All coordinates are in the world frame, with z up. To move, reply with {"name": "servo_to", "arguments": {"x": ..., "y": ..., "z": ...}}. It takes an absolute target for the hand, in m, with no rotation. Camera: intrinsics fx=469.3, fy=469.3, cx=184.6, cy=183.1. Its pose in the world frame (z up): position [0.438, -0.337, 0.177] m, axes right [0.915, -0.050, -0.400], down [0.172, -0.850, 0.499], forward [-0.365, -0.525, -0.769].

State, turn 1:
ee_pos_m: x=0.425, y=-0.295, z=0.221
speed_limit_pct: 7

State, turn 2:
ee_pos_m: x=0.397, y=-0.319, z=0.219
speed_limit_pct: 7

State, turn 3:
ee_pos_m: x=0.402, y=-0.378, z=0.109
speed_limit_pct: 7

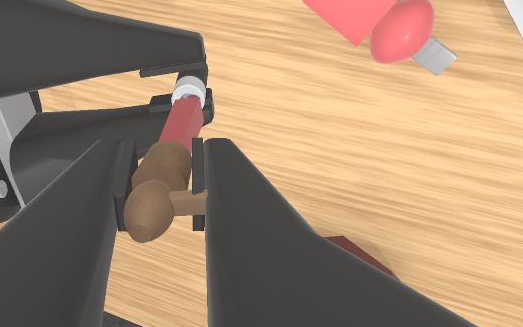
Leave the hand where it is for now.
{"name": "servo_to", "arguments": {"x": 0.402, "y": -0.378, "z": 0.109}}
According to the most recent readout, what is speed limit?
7%
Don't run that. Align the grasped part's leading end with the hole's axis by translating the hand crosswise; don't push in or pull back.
{"name": "servo_to", "arguments": {"x": 0.401, "y": -0.379, "z": 0.109}}
